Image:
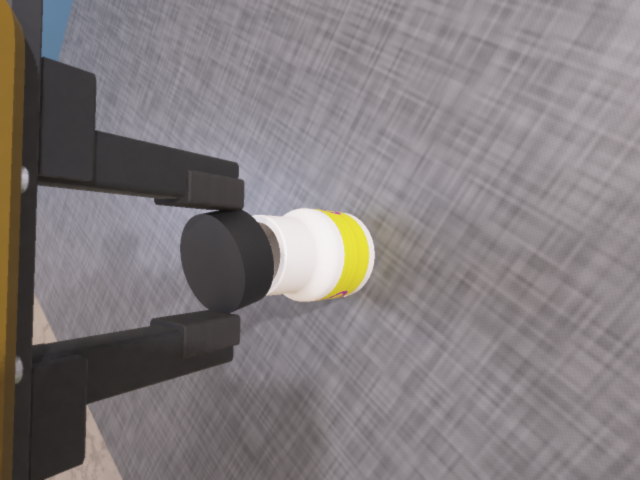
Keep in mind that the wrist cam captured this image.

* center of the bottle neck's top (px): [256, 255]
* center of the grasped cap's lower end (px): [240, 255]
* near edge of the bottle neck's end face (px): [284, 255]
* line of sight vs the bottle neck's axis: 47°
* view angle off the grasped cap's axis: 52°
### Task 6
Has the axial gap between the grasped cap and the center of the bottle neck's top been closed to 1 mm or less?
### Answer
no
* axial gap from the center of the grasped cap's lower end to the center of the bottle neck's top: 9 mm
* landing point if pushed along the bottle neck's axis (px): [259, 255]
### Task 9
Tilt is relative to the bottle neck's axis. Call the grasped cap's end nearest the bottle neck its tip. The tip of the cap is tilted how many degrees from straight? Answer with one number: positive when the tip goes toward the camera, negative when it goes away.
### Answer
+2°
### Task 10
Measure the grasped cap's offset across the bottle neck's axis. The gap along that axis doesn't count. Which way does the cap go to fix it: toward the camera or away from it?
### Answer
Away from the camera, 1 mm.
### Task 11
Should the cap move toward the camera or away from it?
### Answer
away
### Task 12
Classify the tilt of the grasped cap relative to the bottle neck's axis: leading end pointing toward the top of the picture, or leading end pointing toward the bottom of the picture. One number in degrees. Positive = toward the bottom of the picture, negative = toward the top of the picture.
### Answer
-13
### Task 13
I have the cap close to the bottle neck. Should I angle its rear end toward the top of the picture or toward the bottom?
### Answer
Top
